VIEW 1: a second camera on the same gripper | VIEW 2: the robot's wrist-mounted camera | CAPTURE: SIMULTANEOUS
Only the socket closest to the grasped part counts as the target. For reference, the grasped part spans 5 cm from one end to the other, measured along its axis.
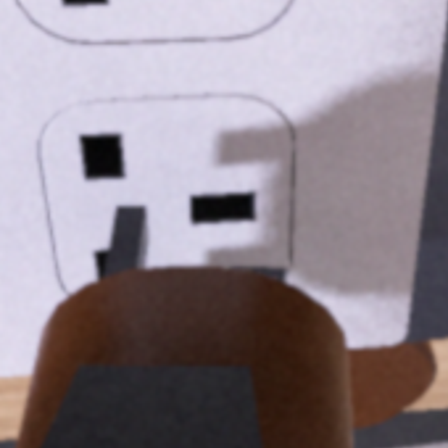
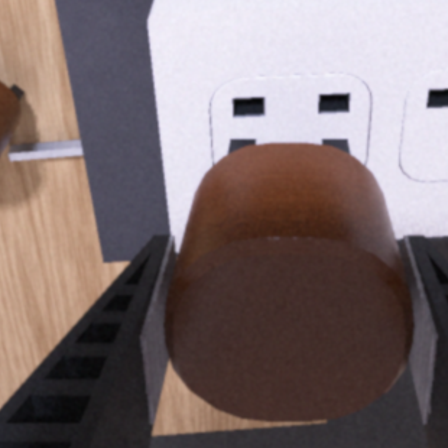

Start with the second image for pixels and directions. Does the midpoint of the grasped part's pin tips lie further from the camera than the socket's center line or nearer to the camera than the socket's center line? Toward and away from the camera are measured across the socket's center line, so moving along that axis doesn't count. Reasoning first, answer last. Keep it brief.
The second image: tip at (289, 178), socket at (291, 136)
The first image: tip at (205, 272), socket at (173, 211)
Let g be the gap along the axis, d the offset away from the second image's camera, and s the offset to the right in the second image
s ≈ -2.3 mm
In the second image it looks 10.2 mm out along the axis: 0.58 g + 0.81 d + 0.01 s = 10.2
In the first image it looks 9.1 mm out along the axis: 0.64 g - 0.11 d - 0.76 s = 9.1
Solving: g = 12.2 mm, d = 3.9 mm
Final answer: further
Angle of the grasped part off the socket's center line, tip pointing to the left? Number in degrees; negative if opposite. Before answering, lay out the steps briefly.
Tip at (289, 178)
30 mm back along its center line: (289, 262)
If it were straight, that would be at (303, 275)
The difference has a component of 11.7 px to the left
At about 4.99 px/mm, that's 11.7 / 4.99 = 2.3 mm
Its tail end leans asin(2.3 / 30) = 4° that way, so its tip points to the right
Final answer: -4
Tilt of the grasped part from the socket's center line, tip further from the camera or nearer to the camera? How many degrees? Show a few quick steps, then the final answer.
If it were straight, the grasped part would be seen about 40° from end-on
It's seen about 33° from end-on
Its tail end leans 40 - 33 = 7° nearer to the camera, so its tip points further from the camera
Final answer: 7° further
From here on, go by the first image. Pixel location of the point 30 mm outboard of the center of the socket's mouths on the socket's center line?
(179, 359)
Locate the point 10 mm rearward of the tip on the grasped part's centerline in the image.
(201, 327)
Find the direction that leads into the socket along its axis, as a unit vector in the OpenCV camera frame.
[-0.16, -0.62, 0.77]
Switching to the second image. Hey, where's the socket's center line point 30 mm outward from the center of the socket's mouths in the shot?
(305, 216)
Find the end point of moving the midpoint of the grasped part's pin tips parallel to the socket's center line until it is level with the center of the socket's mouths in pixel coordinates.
(284, 149)
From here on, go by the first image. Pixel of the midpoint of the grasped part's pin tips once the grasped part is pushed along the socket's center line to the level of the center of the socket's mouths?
(201, 218)
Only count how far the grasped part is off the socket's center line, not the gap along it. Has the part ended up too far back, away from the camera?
Yes
